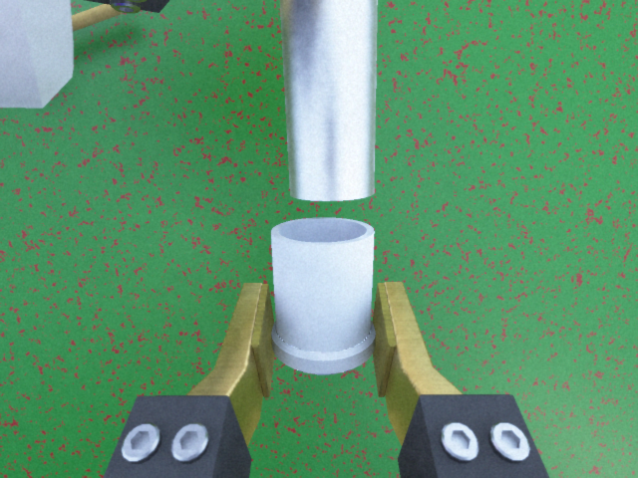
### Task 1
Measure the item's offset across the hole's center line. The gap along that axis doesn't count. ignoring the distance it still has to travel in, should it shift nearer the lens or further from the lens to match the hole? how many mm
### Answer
nearer the lens, 2 mm
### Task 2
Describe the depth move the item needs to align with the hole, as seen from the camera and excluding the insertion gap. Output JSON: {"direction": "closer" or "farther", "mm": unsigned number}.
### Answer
{"direction": "closer", "mm": 2}
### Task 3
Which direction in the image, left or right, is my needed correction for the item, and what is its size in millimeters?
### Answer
Left, 2 mm
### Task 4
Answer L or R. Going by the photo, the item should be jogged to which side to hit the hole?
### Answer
L
